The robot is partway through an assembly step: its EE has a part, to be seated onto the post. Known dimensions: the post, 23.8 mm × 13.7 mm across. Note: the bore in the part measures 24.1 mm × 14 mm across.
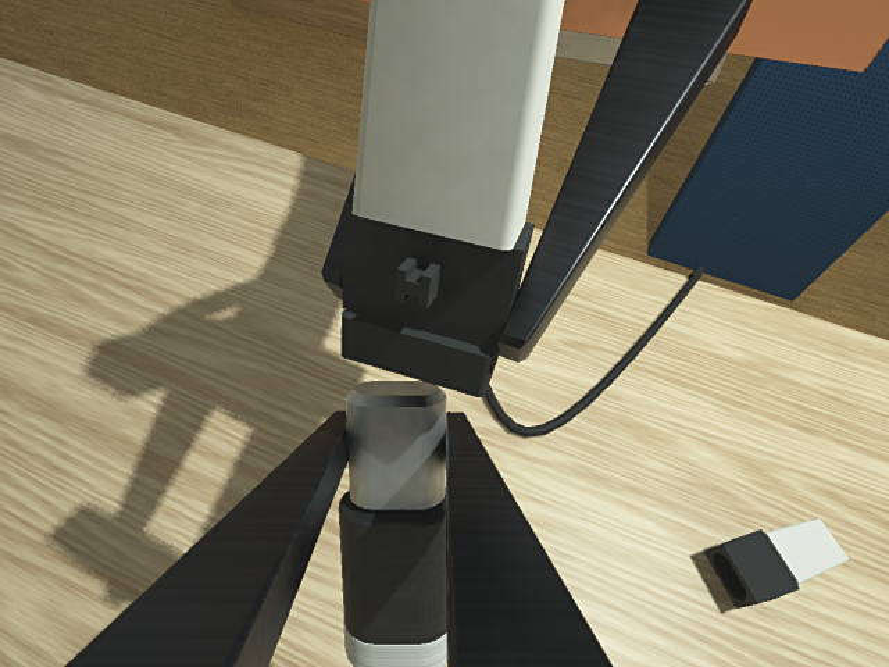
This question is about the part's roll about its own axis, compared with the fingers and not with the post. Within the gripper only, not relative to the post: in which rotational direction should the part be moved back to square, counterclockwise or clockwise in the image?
Clockwise
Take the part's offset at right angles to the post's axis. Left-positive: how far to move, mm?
6.5 mm
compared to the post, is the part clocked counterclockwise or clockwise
clockwise
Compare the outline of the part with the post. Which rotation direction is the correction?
Counterclockwise
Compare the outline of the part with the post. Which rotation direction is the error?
Clockwise
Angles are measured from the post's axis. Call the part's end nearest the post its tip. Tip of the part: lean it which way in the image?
Right
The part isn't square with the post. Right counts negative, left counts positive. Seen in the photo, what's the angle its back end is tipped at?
-6°
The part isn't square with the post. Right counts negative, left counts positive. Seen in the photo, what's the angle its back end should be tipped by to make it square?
6°
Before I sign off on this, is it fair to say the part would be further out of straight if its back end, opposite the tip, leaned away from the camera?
No
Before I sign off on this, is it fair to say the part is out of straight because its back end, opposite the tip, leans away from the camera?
No
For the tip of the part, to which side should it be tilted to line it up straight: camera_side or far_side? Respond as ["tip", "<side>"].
["tip", "camera_side"]
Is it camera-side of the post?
Yes.
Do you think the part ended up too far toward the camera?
Yes
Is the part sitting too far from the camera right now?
No
